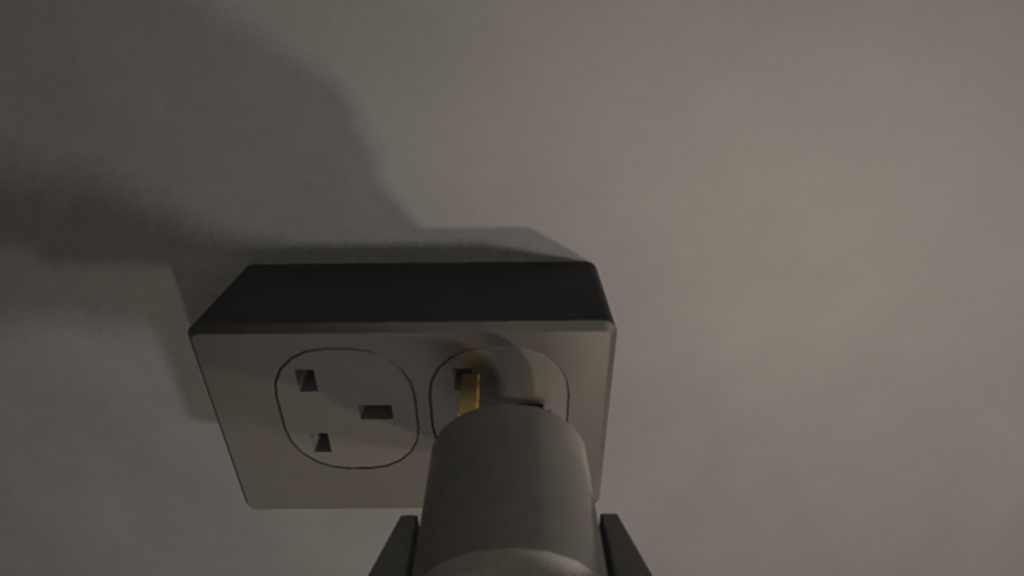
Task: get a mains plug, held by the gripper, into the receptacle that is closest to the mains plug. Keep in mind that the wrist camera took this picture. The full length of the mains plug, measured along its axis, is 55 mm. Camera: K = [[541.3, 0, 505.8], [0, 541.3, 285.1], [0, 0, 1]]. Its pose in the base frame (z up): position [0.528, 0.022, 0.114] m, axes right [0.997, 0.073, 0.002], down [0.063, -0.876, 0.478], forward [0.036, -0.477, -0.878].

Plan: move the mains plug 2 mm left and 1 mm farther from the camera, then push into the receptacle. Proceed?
Yes. It's already straight, so go ahead.

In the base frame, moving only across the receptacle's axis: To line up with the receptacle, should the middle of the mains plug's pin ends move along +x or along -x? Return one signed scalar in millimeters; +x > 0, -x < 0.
-2

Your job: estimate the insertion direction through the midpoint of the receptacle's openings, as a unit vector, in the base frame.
[0.00, 0.00, -1.00]

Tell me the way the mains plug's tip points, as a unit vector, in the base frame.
[0.00, 0.00, -1.00]

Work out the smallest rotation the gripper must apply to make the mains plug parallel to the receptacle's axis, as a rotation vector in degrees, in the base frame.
[0, 0, 0]
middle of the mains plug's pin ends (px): (508, 414)
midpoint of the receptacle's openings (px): (499, 411)
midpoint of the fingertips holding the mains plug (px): (509, 534)
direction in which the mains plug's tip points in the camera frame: [0.00, -0.48, 0.88]
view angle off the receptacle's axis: 42°
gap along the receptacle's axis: 2 mm
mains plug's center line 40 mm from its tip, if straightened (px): (509, 550)
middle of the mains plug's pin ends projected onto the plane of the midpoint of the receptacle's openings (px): (508, 408)
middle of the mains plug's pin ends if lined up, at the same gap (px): (499, 417)
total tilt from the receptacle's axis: 0°
